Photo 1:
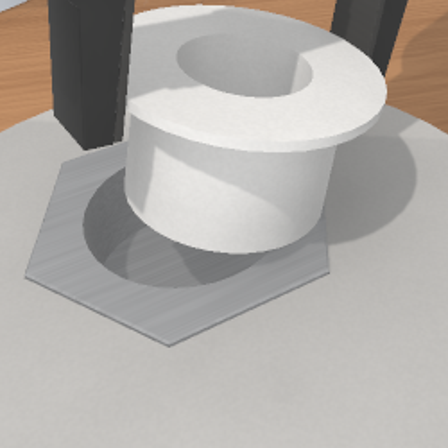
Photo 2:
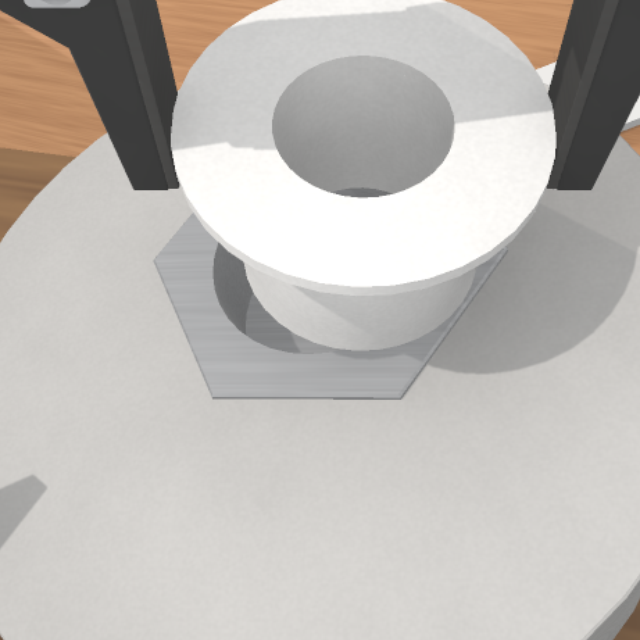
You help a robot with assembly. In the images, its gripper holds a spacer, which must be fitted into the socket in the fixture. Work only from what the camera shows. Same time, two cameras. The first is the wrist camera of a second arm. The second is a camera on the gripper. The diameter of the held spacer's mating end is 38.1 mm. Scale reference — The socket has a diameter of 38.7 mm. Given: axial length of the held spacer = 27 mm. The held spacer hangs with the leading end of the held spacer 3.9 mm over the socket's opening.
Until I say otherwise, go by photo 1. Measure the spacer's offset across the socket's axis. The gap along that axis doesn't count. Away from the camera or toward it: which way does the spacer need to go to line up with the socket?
toward
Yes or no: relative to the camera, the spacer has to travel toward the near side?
Yes
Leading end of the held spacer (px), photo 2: (360, 248)
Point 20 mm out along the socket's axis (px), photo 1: (179, 128)
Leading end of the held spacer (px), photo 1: (225, 189)
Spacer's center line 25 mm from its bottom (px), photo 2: (363, 136)
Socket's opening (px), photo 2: (321, 253)
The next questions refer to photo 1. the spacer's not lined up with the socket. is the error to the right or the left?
to the right
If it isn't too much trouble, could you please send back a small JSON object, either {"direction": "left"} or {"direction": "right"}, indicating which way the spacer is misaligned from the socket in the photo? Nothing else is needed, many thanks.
{"direction": "right"}
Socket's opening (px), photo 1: (186, 211)
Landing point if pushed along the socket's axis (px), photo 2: (364, 262)
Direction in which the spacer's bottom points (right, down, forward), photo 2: [0.00, 0.38, 0.92]
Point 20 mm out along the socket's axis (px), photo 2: (291, 173)
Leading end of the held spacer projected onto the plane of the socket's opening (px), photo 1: (226, 204)
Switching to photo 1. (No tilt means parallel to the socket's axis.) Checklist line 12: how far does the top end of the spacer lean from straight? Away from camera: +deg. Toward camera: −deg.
5°
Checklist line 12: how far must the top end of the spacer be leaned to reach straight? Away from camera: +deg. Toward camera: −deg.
-5°
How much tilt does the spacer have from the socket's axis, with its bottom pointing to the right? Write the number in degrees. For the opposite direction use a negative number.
-10
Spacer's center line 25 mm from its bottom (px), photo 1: (243, 74)
